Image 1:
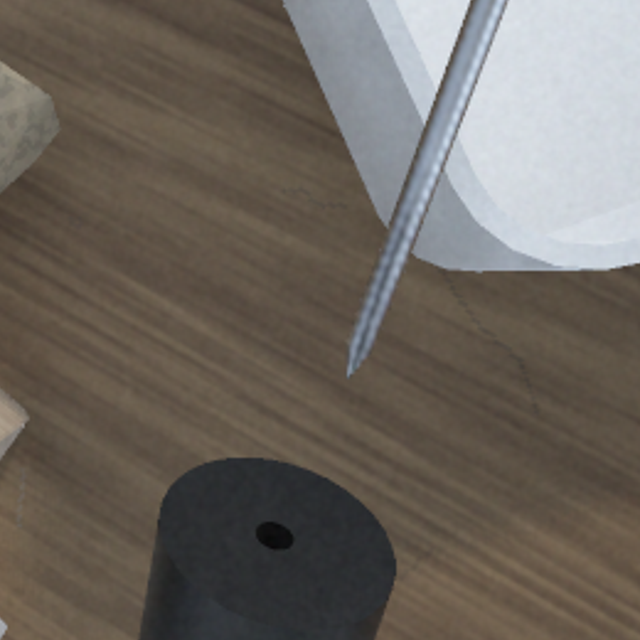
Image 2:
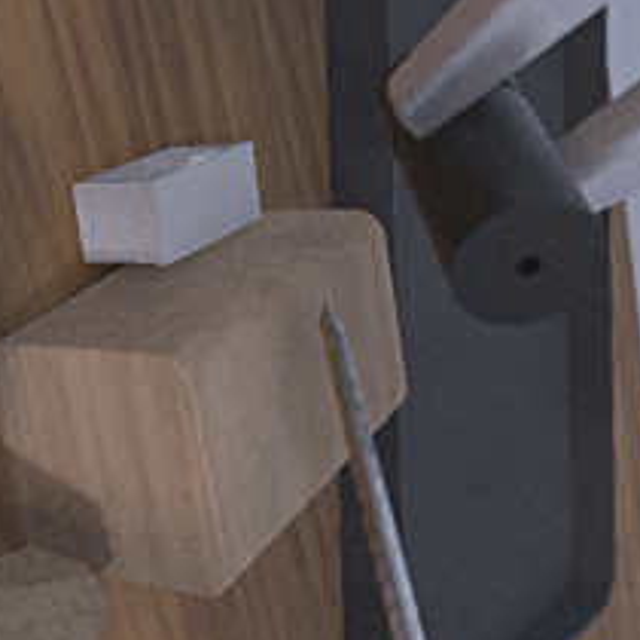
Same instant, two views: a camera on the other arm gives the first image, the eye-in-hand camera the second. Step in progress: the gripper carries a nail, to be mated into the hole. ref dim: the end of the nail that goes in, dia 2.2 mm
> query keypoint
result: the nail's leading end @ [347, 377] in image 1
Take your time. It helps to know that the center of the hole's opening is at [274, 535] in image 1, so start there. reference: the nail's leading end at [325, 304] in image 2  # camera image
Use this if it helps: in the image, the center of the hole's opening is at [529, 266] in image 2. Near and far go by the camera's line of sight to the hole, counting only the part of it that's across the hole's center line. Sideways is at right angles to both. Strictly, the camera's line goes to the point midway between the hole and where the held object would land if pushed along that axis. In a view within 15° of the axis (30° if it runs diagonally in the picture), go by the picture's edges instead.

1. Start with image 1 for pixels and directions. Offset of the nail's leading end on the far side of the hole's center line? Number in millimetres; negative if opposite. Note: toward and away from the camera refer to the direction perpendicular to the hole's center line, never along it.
+20

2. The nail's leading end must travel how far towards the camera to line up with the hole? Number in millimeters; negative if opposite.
+20

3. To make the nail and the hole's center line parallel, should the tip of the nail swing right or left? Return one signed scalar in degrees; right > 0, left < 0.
+4.2

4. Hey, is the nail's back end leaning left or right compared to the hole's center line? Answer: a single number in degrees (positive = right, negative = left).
+4.2
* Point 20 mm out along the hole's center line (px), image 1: [335, 291]
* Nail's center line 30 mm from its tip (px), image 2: [380, 528]
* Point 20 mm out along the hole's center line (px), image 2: [603, 411]
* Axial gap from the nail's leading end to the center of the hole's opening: 0 mm
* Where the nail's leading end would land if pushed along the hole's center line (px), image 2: [324, 303]
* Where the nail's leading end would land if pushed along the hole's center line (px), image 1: [347, 379]

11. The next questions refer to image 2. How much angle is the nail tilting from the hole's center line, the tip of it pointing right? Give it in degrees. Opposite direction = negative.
+0.9

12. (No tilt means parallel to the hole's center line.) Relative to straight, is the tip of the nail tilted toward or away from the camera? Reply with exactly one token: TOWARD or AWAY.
AWAY
